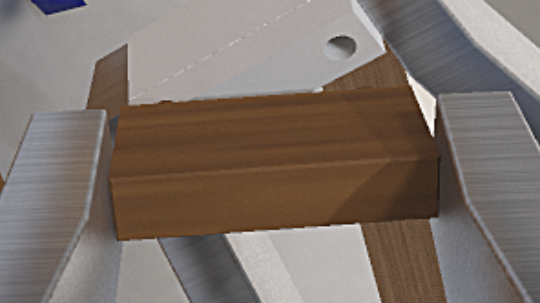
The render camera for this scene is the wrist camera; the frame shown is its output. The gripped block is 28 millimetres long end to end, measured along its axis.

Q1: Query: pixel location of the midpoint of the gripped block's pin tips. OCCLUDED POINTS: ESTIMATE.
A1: [266, 105]

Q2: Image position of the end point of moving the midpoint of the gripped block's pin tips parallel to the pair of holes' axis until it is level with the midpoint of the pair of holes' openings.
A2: [265, 99]

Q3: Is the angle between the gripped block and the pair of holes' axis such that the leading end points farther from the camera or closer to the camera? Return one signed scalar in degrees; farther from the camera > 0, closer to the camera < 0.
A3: +19

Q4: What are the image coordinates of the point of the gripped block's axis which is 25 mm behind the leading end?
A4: [275, 186]

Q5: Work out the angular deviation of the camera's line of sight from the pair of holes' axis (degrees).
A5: 44 degrees

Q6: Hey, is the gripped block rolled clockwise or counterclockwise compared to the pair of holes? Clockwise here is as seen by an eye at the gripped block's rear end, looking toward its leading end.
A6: Clockwise

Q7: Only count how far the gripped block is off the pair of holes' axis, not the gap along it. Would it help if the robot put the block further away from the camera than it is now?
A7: No

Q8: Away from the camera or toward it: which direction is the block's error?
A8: Away from the camera.

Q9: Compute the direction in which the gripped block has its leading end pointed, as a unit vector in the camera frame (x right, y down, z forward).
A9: [-0.04, -0.40, 0.91]

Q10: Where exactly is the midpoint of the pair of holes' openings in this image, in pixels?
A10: [254, 93]

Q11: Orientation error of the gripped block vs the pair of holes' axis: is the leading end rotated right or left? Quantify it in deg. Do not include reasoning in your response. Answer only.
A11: Right, 1 degree
